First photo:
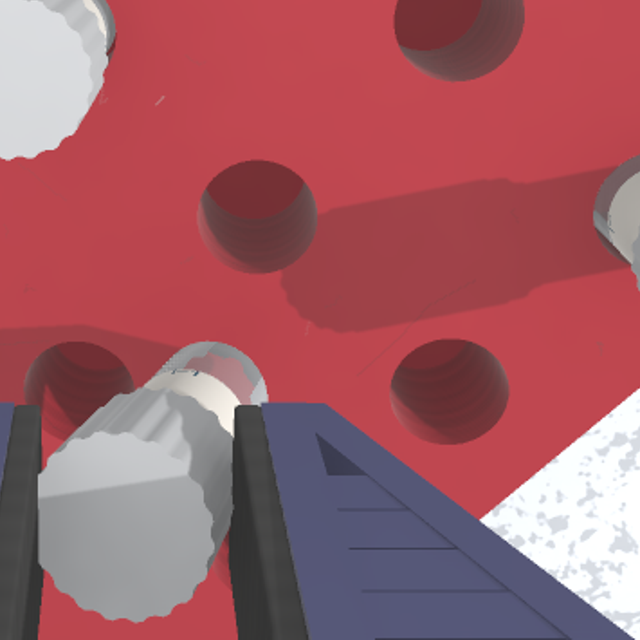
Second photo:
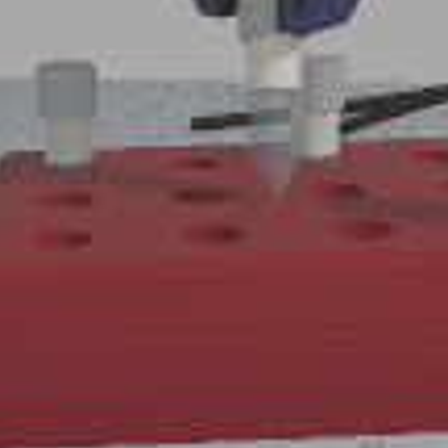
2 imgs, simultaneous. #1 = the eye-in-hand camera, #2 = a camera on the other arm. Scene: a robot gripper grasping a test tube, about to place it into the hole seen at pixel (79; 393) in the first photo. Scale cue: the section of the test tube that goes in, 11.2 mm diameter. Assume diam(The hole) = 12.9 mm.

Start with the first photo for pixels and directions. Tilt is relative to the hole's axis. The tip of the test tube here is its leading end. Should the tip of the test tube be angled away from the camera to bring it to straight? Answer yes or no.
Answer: no
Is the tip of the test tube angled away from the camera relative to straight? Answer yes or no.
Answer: yes
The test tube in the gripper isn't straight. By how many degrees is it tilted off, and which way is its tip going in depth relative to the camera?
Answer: 9°, tip away from the camera
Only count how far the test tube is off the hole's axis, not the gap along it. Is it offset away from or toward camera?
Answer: Toward
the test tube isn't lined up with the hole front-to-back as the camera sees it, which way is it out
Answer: forward, toward the camera
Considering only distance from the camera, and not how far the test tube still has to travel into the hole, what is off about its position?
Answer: It is too close to the camera
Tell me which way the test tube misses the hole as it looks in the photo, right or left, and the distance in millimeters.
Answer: Right, 16.4 millimeters
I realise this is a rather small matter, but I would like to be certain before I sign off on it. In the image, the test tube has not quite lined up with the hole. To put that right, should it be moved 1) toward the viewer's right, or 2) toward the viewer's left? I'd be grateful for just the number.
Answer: 2
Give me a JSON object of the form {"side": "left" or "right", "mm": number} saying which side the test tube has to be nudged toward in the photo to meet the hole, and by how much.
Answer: {"side": "left", "mm": 16.4}
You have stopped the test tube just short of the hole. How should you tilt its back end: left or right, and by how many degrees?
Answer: Right, 12°
